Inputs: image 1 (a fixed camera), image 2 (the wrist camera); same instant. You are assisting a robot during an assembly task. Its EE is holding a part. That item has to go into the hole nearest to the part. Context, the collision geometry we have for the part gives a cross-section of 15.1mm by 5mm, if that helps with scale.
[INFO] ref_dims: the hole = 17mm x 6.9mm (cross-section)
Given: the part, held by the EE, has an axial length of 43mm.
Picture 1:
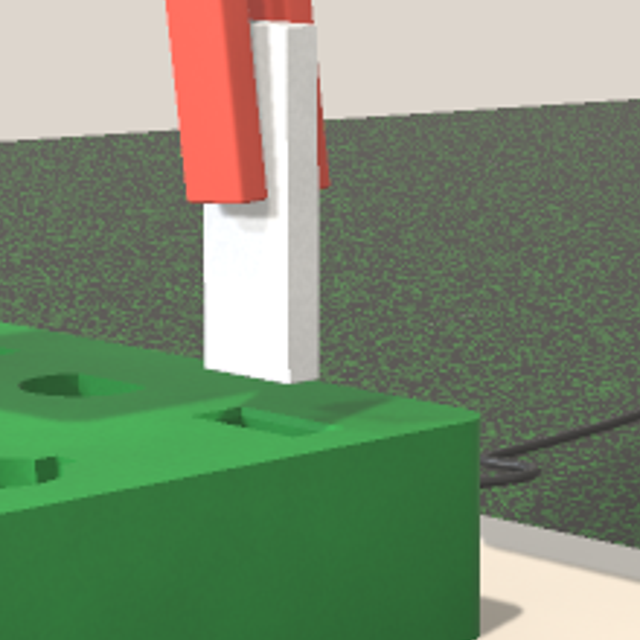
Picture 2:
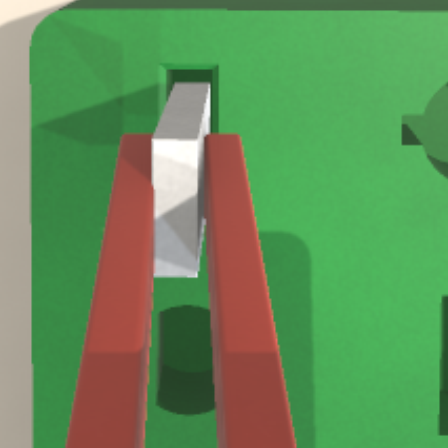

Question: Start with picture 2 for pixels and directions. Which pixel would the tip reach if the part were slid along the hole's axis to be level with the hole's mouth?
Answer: [194, 127]
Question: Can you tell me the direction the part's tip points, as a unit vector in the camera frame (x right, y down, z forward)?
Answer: [0.05, -0.08, 1.00]
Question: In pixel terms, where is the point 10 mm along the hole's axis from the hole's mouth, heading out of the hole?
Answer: [185, 140]
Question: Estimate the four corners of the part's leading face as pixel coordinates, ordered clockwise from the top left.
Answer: [175, 82], [209, 82], [209, 187], [174, 187]
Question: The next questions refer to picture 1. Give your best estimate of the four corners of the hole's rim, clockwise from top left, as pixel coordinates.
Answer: [200, 416], [241, 408], [335, 427], [293, 435]
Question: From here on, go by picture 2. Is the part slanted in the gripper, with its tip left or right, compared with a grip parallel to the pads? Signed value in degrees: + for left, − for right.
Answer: -3
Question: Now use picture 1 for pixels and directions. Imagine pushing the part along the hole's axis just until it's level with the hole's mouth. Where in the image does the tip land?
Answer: [262, 422]
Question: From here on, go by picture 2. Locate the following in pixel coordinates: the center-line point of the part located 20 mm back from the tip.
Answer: [185, 164]
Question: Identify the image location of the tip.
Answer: [192, 135]
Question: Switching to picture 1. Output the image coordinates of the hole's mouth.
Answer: [267, 421]
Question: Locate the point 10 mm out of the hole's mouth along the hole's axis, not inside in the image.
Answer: [266, 341]
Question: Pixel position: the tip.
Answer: [261, 374]
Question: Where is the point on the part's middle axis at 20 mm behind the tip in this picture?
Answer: [260, 211]
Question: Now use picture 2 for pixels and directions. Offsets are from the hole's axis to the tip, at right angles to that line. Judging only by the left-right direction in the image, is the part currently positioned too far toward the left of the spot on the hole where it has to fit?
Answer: No
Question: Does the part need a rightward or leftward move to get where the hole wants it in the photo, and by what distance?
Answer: Leftward, 0.8 mm
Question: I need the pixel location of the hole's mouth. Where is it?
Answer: [188, 127]
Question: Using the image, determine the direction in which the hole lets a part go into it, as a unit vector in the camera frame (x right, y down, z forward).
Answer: [0.05, -0.08, 1.00]
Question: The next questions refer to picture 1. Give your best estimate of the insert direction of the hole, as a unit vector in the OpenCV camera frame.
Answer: [-0.01, 0.97, 0.23]
